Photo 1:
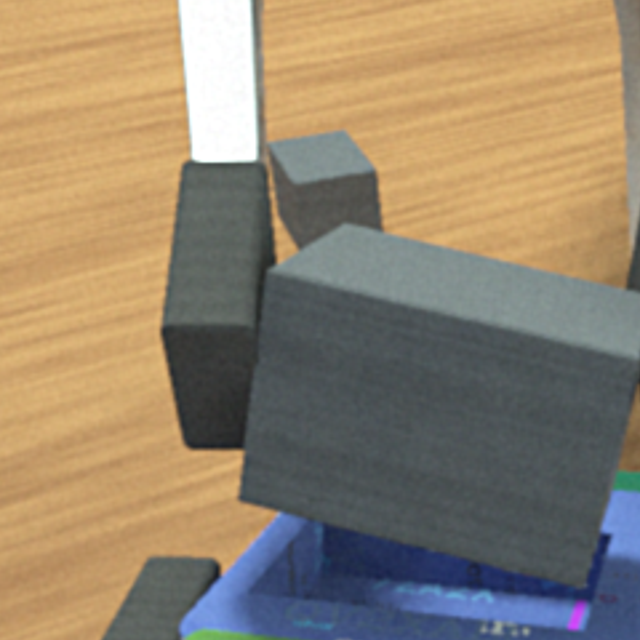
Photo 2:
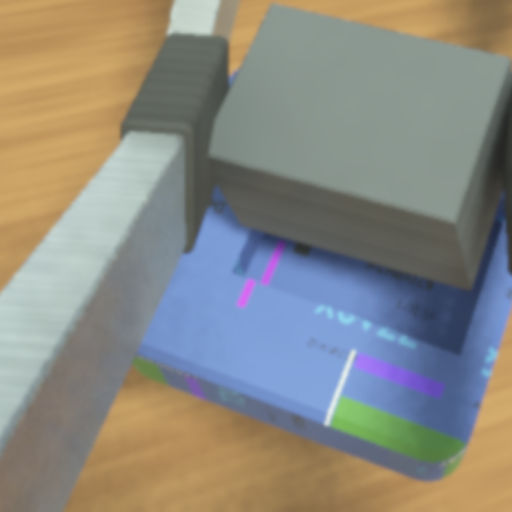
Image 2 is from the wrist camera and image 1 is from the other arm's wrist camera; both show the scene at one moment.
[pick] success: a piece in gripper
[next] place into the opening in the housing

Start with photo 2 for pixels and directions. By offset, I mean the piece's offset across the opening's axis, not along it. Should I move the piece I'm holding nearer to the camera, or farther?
I should move it nearer.
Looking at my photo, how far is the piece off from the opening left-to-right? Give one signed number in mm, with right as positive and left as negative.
+1 mm
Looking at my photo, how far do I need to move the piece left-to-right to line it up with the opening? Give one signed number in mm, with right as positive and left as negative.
-1 mm
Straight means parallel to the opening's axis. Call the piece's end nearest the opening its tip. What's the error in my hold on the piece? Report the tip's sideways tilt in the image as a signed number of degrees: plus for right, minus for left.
9°
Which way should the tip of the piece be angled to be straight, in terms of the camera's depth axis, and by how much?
Away from the camera, 2°
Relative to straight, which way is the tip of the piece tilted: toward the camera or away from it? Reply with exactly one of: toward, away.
toward
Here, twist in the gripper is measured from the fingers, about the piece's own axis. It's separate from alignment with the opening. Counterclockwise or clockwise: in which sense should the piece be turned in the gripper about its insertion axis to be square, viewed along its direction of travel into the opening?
Counterclockwise
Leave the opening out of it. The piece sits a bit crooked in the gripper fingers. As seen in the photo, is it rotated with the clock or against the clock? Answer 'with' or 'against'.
with
